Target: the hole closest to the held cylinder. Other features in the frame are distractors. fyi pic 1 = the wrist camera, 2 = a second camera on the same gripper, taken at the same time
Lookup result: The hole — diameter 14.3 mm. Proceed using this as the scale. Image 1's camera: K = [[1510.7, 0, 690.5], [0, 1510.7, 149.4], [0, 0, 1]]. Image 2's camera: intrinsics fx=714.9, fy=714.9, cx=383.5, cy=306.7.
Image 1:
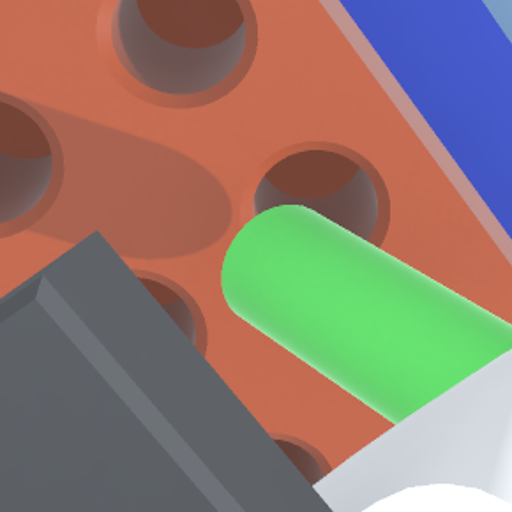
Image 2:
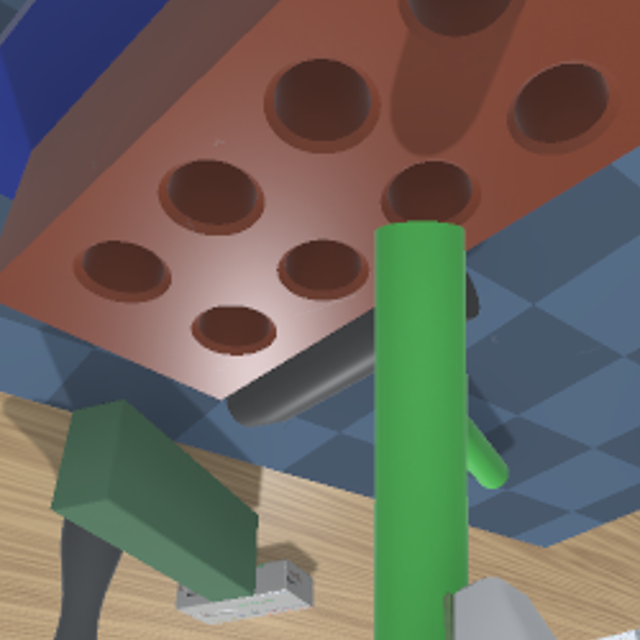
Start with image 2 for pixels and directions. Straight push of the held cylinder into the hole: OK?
Not yet. Tilt the held cylinder's tail end 8° to the right and 32° nearer to the camera, pivoting on its tip. Shift the held cylinder 2.5 mm to the right and 4.4 mm further from the camera. Then slide it straight in.
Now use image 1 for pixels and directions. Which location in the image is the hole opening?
[316, 212]
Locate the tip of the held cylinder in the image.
[278, 264]
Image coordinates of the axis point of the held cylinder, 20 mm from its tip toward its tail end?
[387, 333]
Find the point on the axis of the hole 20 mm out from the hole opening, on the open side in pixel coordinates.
[321, 263]
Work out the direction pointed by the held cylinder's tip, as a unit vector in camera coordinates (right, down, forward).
[-0.72, -0.30, 0.63]
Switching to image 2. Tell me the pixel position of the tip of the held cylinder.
[420, 231]
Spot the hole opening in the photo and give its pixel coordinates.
[431, 199]
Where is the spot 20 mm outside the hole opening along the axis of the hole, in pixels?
[445, 291]
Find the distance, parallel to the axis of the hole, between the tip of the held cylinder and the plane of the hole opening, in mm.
11.2 mm
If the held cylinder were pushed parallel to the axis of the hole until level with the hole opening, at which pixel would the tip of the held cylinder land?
[413, 182]
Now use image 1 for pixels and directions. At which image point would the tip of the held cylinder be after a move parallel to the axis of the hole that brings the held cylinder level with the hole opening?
[278, 235]
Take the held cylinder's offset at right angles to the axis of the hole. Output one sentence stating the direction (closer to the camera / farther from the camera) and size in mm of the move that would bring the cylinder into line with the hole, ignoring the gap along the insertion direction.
Move it 2.5 mm closer to the camera.
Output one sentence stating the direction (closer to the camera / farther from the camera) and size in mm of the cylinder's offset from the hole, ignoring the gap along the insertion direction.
The cylinder is 2.5 mm farther from the camera.
